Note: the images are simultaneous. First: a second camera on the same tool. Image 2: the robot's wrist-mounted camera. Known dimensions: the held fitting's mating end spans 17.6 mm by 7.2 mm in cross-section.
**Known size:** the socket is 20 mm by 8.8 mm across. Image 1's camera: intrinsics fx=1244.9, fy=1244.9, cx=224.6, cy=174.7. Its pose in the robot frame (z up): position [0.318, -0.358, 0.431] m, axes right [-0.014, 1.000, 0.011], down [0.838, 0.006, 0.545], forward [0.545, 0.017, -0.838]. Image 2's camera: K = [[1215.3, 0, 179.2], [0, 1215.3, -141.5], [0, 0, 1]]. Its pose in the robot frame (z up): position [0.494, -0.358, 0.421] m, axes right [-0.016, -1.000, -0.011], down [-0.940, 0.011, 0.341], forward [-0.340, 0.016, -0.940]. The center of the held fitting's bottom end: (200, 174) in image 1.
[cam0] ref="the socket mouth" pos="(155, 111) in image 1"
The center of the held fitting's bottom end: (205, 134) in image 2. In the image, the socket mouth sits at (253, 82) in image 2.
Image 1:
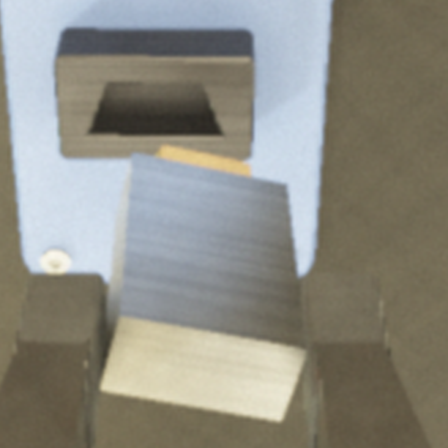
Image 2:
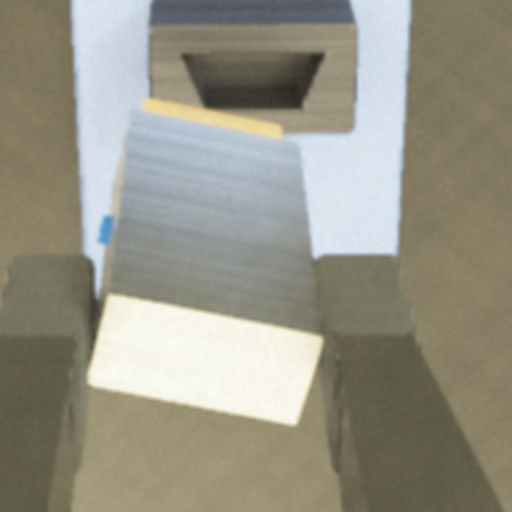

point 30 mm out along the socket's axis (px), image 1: (146, 231)
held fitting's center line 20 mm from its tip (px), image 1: (201, 264)
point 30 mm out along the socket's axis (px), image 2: (265, 217)
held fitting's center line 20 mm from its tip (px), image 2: (205, 234)
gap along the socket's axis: 15 mm
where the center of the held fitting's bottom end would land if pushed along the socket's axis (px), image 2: (204, 74)
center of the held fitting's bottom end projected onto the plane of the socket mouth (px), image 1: (200, 119)

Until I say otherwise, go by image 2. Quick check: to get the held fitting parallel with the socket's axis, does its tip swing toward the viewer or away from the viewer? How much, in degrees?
0 deg

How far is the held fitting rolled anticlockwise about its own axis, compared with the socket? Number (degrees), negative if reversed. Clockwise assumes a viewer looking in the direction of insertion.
-14

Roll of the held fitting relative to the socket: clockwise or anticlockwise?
clockwise

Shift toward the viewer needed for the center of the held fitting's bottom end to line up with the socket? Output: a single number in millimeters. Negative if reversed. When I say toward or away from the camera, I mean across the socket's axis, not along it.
-2

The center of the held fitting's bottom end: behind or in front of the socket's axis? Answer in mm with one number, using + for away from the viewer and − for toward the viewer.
-2
